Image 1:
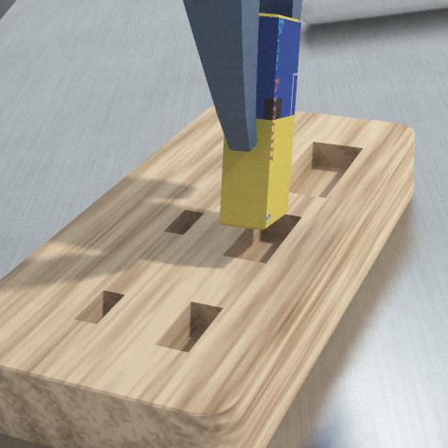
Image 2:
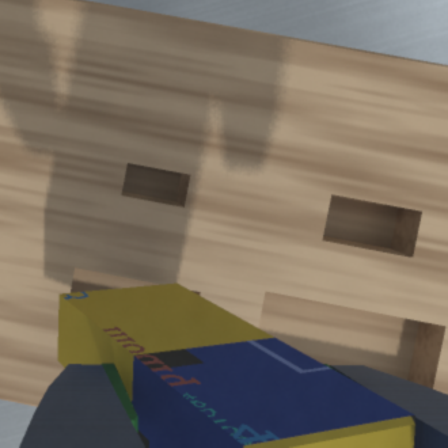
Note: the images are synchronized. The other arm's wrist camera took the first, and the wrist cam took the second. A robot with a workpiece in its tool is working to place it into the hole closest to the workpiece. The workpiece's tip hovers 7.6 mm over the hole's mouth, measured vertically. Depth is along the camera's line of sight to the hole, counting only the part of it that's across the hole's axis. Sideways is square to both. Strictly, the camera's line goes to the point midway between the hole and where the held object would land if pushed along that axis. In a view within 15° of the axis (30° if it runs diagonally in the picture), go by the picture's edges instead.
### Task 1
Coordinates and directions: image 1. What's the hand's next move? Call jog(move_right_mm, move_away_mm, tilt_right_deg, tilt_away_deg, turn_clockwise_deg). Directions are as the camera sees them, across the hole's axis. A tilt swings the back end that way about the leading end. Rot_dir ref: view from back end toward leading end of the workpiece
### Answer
jog(1.9, 3.2, -10, -19, 10)
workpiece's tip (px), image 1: (255, 219)
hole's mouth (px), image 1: (263, 235)
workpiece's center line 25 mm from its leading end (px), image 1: (260, 130)
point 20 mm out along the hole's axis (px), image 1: (256, 175)
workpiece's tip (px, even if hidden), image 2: (117, 319)
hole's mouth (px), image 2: (131, 312)
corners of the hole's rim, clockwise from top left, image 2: (74, 267), (200, 292), (187, 357), (62, 332)
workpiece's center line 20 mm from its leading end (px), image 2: (172, 361)
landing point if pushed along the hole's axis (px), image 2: (113, 308)
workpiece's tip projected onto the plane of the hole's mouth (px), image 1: (257, 242)
